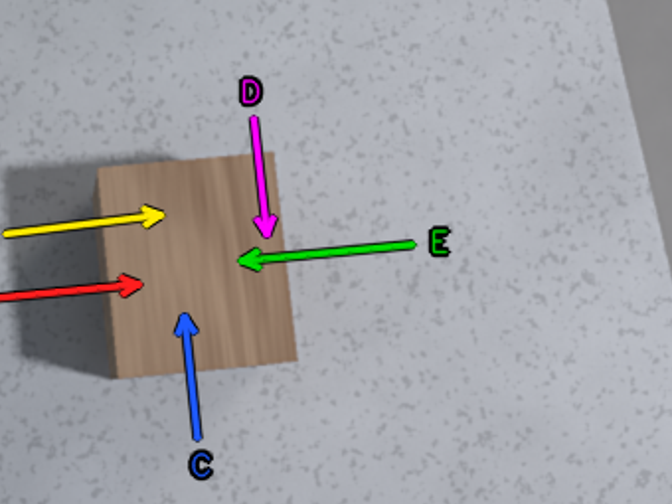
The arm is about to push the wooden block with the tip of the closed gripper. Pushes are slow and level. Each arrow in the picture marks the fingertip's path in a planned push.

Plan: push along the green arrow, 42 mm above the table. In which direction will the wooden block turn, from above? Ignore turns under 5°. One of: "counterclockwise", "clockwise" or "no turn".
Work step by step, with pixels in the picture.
The push goes from [412, 244] to [242, 260].
In the picture, it goes mostly left.
The center of mass is at [186, 273]. Projected to the push's height, it's at [194, 266].
The push's line passes through the center of mass.
Pushing left, through the center of mass, slides it with almost no turn.
Answer: no turn
